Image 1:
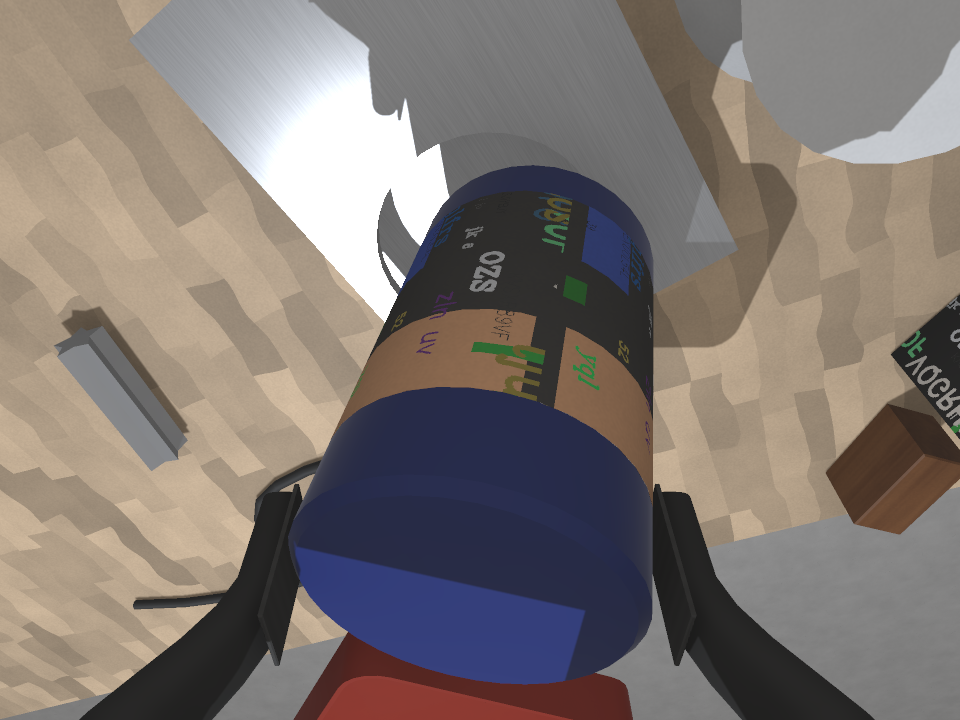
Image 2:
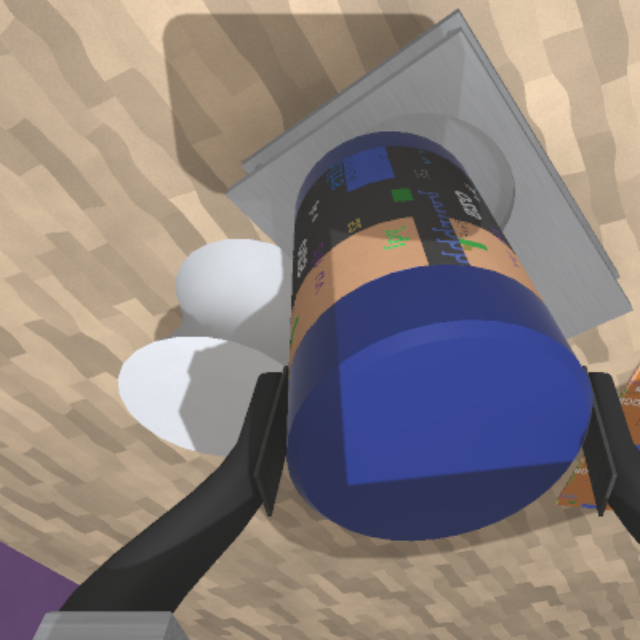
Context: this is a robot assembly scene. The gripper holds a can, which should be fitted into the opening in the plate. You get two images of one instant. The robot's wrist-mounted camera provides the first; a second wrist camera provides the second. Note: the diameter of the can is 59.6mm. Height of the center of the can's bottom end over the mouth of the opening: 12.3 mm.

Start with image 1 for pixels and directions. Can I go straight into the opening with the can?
Not yet. Swing the can's rear end 11 degrees to the right and 4 degrees nearer to the camera, pivoting on its leading end. Move the can 12 mm to the left and 2 mm nearer to the camera. Then guide it straight in.
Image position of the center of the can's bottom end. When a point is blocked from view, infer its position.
(536, 268)
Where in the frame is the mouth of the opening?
(489, 245)
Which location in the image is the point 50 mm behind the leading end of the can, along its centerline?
(506, 401)
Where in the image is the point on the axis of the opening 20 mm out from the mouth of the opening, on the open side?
(490, 281)
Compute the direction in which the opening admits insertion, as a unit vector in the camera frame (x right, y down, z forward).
[0.00, -0.61, 0.80]
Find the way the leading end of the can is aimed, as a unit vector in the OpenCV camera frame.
[0.19, -0.66, 0.72]
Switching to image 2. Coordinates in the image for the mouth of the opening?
(425, 198)
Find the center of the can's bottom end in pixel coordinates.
(387, 217)
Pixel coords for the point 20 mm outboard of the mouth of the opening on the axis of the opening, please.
(424, 231)
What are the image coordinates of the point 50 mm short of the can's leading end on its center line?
(410, 307)
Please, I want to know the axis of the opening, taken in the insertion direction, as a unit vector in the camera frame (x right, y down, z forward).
[0.00, -0.62, 0.79]
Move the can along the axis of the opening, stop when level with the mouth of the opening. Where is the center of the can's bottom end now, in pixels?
(389, 197)
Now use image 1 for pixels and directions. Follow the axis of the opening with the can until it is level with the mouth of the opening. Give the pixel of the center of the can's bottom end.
(533, 246)
